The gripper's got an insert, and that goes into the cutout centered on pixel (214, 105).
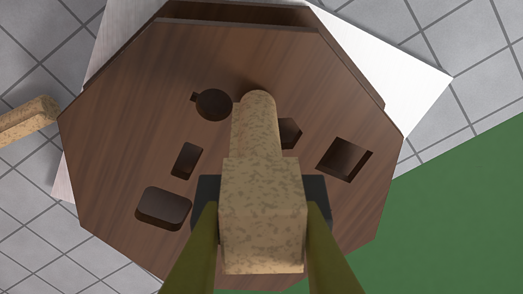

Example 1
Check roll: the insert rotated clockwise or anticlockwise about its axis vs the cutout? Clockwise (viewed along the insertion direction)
anticlockwise
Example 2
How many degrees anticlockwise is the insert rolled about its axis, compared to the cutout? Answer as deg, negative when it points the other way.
+26
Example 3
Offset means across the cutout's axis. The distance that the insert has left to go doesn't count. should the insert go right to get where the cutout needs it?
no
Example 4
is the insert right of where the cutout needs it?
yes
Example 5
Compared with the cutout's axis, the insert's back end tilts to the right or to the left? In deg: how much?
1° right
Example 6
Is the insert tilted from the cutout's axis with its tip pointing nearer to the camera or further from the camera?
further
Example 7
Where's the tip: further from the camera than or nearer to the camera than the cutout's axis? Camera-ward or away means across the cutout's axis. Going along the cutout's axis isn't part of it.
nearer
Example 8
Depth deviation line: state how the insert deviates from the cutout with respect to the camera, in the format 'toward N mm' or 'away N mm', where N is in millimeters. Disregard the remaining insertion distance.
toward 3.5 mm
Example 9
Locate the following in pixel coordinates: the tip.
(257, 105)
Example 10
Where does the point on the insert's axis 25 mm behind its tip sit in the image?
(258, 133)
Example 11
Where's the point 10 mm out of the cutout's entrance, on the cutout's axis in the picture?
(212, 116)
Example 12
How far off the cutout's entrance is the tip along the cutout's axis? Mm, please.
3.0 mm
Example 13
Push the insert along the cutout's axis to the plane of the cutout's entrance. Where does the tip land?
(257, 102)
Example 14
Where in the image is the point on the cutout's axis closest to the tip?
(213, 108)
